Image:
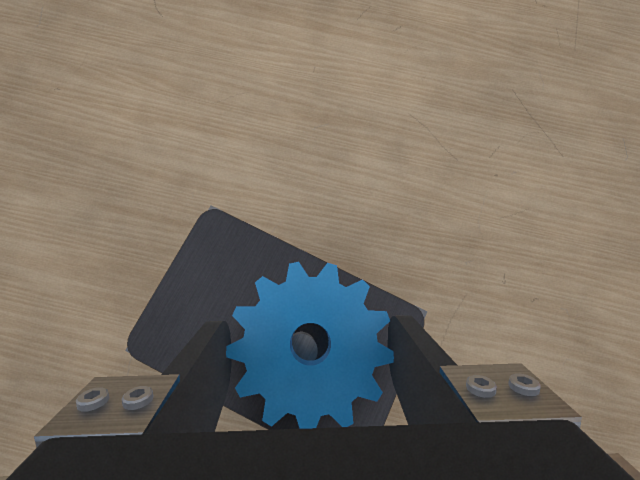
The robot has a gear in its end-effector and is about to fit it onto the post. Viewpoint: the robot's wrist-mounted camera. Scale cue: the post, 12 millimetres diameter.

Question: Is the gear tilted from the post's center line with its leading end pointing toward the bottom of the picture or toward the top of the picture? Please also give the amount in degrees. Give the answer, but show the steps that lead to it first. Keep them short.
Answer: Leading end at (310, 341)
10 mm back along its center line: (310, 343)
If it were straight, that would be at (311, 343)
The difference has a component of 0.1 px toward the top of the picture
At about 3.2 px/mm, that's 0.1 / 3.2 = 0.0 mm
Its back end leans asin(0.0 / 10) = 0° that way
Final answer: 0°

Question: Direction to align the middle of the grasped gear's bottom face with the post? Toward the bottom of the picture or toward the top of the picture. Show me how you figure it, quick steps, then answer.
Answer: Leading end at (310, 341), post at (300, 351)
Gap along the axis ≈ 3.4 mm
Pushed straight on, it lands at (310, 340)
Its miss has a component of 10.3 px toward the top of the picture
Scale that way ≈ 2.88 px/mm
Offset = 10.3 / 2.88 = 3.6 mm
Final answer: Down
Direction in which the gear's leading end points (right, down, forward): [-0.01, 0.21, 0.98]
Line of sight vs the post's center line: 5°
